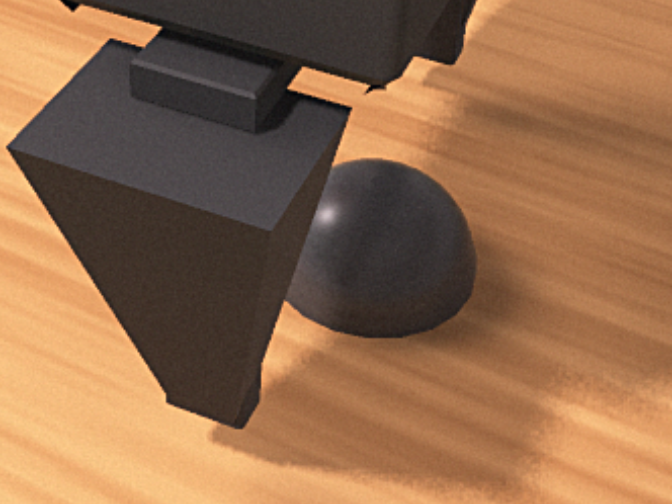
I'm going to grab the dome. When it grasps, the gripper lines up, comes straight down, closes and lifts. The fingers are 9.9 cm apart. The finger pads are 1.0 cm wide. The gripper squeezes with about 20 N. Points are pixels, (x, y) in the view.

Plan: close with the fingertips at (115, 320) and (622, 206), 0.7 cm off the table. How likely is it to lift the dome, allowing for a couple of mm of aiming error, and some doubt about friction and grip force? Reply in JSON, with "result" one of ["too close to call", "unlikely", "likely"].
{"result": "too close to call"}
